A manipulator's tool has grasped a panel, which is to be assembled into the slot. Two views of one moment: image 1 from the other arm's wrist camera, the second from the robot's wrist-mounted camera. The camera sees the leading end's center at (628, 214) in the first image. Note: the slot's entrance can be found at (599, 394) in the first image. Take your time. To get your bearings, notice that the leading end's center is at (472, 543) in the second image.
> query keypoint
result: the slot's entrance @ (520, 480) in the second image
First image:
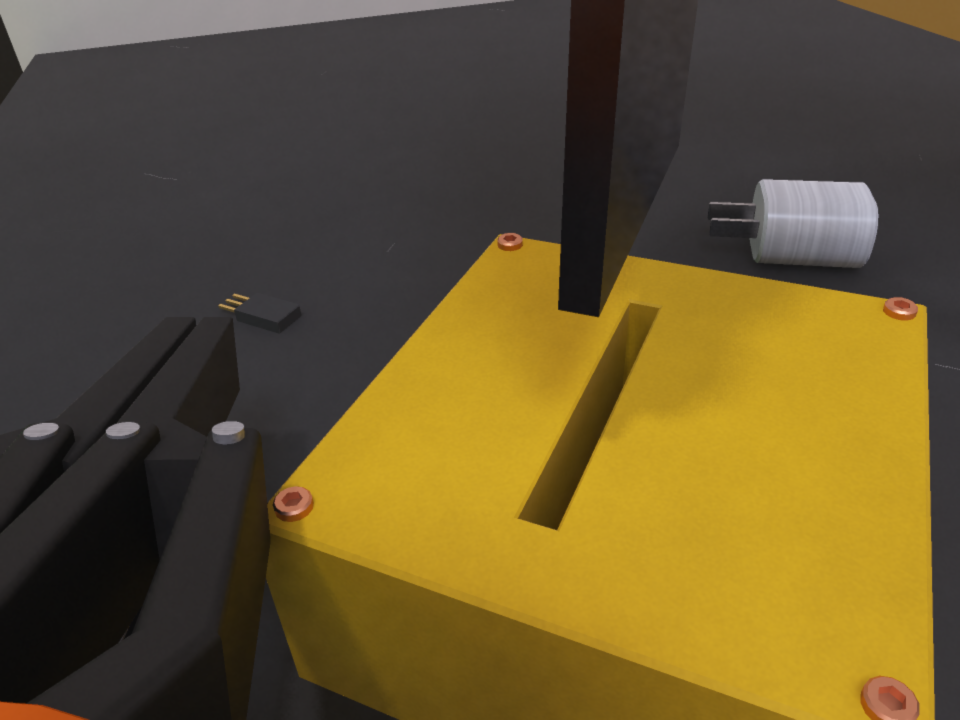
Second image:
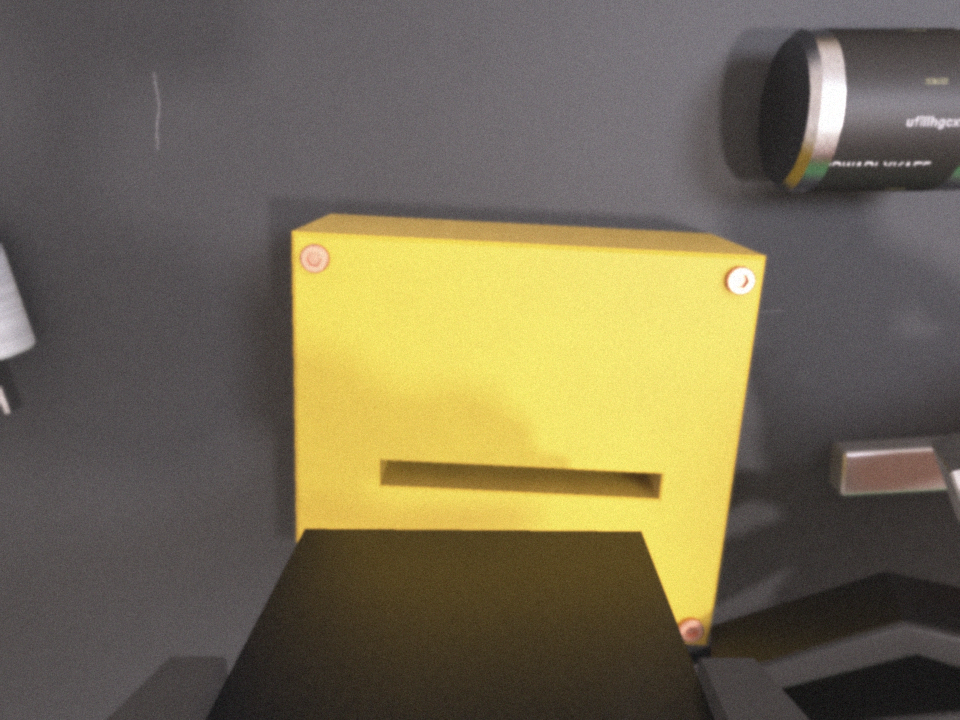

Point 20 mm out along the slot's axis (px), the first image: (605, 306)
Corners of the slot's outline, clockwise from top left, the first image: (630, 300), (659, 306), (557, 528), (517, 516)
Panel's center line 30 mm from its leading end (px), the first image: (646, 33)
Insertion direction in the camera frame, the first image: [0.05, 0.80, 0.60]
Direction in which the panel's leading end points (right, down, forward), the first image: [0.02, 0.80, 0.60]
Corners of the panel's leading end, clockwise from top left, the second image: (305, 528), (641, 530), (639, 558), (306, 555)
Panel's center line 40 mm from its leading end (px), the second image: (464, 667)
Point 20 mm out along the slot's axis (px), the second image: (524, 518)
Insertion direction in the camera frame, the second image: [0.00, -0.27, 0.96]
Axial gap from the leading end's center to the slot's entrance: 32.6 mm
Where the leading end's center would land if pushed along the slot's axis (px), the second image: (475, 476)
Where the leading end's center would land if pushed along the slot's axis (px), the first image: (617, 362)

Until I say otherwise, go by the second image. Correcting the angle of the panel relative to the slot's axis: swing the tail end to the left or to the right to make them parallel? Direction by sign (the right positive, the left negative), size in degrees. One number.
1

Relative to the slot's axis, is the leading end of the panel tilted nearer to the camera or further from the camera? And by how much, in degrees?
Further, 1°

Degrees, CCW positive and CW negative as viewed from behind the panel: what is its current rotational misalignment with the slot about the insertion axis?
3°

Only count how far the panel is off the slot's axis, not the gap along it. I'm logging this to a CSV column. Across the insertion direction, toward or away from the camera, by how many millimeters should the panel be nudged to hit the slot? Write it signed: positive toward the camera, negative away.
-1.2

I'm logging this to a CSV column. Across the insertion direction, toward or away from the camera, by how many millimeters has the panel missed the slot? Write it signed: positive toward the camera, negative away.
1.2

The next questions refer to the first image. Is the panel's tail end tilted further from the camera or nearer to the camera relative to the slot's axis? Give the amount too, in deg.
0°

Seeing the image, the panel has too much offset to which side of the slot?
The right

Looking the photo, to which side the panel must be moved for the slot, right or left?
Left

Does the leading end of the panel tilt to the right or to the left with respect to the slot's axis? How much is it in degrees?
Left, 1°
